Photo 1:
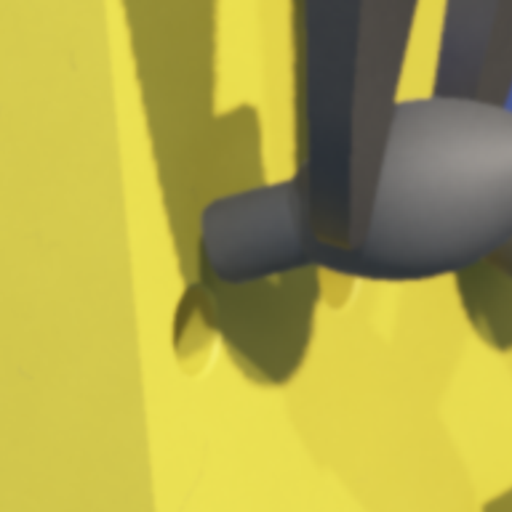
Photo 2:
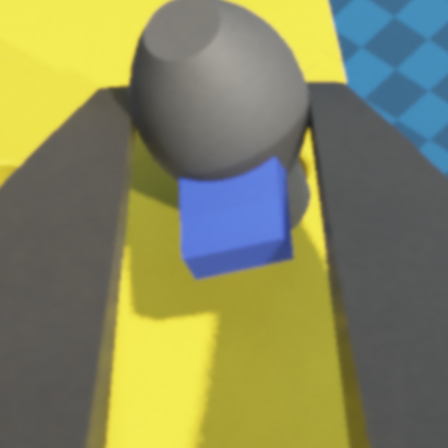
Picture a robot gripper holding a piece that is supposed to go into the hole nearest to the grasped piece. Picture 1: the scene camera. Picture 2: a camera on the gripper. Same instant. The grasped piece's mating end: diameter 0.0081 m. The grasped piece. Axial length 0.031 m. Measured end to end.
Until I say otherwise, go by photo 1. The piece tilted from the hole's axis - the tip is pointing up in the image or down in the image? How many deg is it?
down, 15°

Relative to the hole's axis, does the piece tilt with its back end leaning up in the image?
yes

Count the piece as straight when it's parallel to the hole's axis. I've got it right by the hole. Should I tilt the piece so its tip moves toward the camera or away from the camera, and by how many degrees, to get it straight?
Tip away from the camera, 14°

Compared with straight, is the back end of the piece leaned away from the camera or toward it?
Away from the camera

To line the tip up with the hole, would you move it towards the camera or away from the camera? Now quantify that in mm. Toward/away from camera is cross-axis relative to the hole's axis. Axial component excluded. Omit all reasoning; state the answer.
away, 2 mm

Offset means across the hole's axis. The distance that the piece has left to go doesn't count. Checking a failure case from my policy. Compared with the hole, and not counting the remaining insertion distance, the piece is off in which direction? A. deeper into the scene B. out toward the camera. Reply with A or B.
B

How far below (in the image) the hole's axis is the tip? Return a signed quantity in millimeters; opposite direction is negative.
-8

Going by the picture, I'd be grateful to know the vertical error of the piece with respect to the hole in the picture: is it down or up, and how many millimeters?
Up, 8 mm
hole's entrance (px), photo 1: (196, 331)
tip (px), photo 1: (214, 245)
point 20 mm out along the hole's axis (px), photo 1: (388, 335)
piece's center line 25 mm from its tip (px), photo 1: (474, 174)
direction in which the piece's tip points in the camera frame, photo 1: [-0.92, 0.23, 0.32]
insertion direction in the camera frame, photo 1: [-0.85, -0.06, 0.53]
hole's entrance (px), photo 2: (269, 168)
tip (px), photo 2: (275, 205)
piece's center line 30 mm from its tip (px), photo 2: (185, 33)
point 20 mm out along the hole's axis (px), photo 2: (268, 21)
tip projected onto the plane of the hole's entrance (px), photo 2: (276, 224)
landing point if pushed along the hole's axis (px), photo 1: (189, 244)

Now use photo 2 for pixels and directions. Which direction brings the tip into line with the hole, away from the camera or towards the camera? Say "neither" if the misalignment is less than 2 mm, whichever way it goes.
away

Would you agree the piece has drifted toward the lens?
Yes
